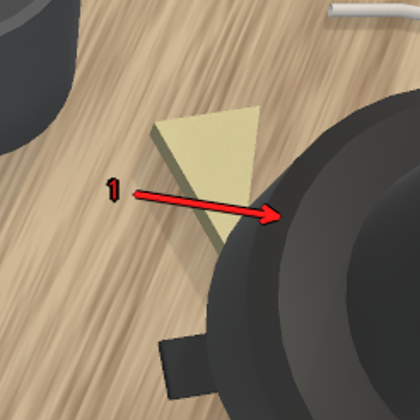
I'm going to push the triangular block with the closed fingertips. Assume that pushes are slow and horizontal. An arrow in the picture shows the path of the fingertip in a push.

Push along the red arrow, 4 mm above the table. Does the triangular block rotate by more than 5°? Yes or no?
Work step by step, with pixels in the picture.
The push goes from (136, 194) to (276, 216).
In the picture, it goes mostly right.
The center of mass is at (213, 170).
The push's line passes below the center of mass.
Pushing right, below the center of mass, turns it counterclockwise.
Answer: Yes
